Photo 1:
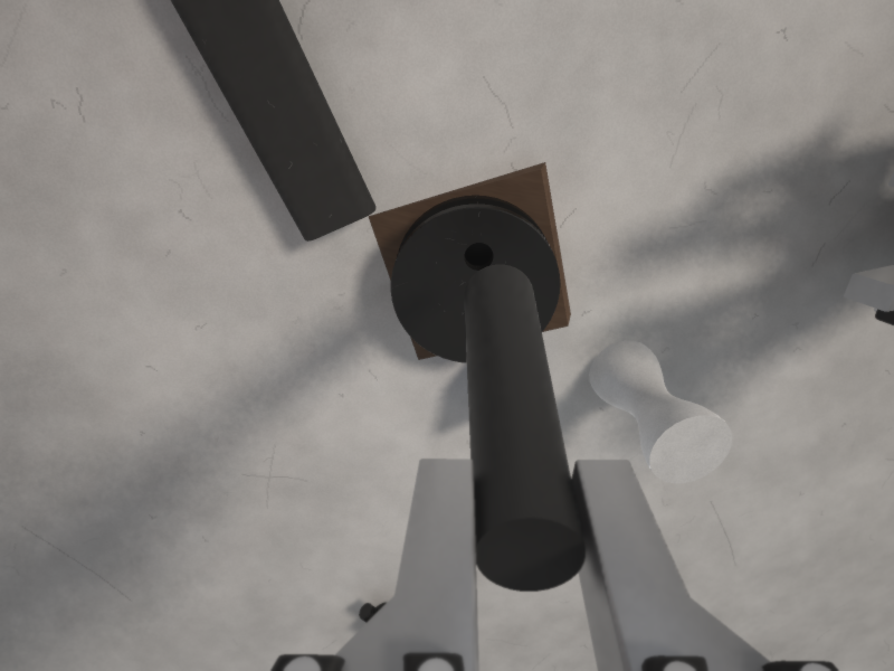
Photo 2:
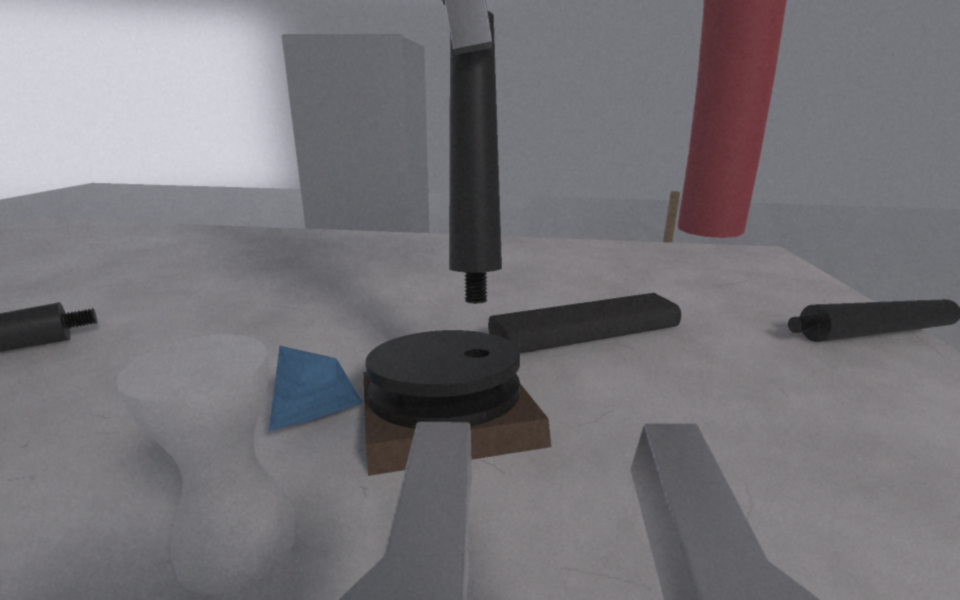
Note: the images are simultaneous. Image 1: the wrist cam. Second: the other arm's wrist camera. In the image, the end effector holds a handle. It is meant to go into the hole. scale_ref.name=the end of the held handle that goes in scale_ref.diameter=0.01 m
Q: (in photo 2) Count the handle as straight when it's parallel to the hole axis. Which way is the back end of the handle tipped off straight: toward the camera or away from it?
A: The back end is tipped away from the camera.
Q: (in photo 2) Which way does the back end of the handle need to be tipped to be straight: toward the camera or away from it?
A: The back end needs to be tipped toward the camera.
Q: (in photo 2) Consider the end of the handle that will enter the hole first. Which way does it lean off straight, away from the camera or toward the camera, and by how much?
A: Toward the camera, 2°
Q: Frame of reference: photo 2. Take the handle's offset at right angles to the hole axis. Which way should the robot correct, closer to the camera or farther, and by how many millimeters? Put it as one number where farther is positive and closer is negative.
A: +5 mm
